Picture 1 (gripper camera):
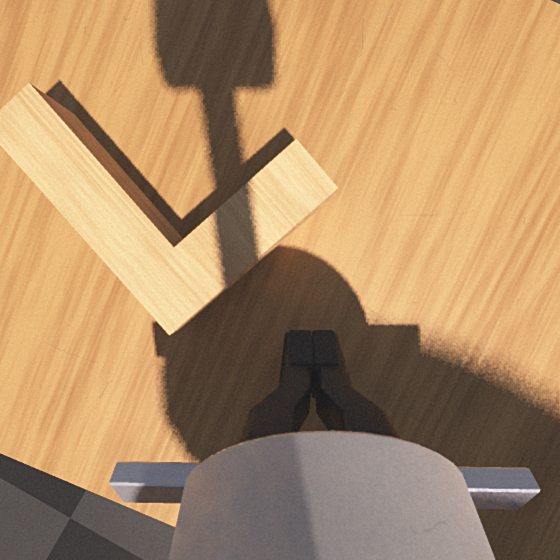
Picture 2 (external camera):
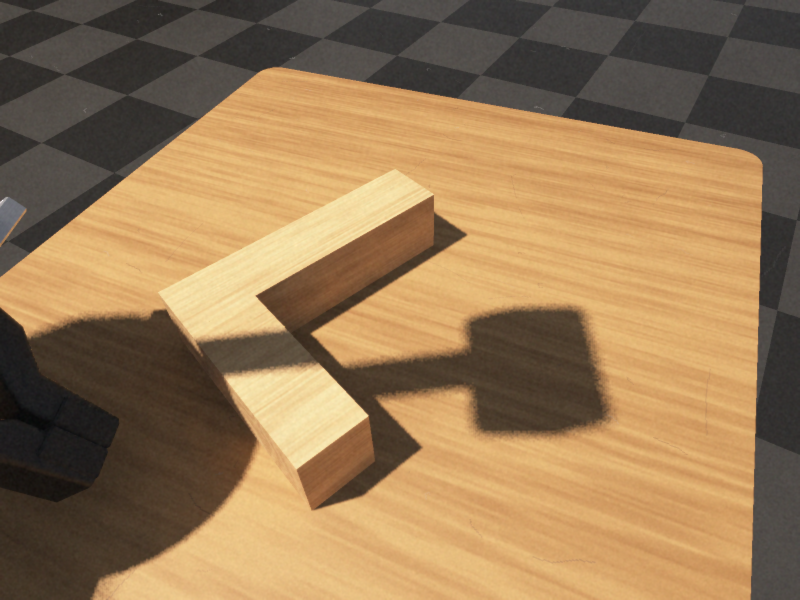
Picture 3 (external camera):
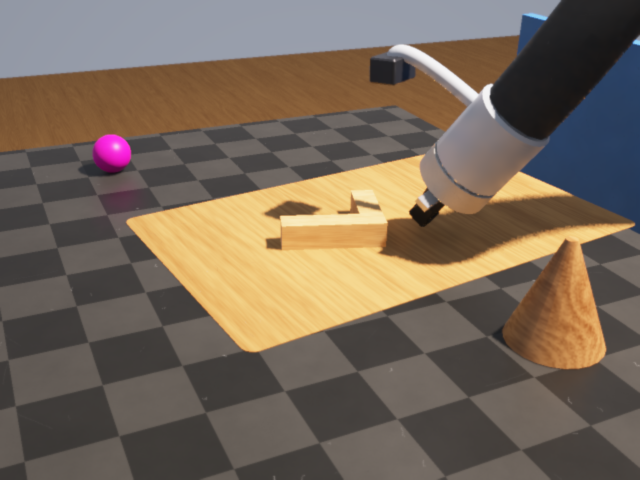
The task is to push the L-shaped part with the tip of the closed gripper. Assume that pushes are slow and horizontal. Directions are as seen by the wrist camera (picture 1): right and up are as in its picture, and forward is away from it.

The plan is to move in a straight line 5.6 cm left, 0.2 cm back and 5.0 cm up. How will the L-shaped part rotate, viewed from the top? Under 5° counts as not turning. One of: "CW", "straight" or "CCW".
straight
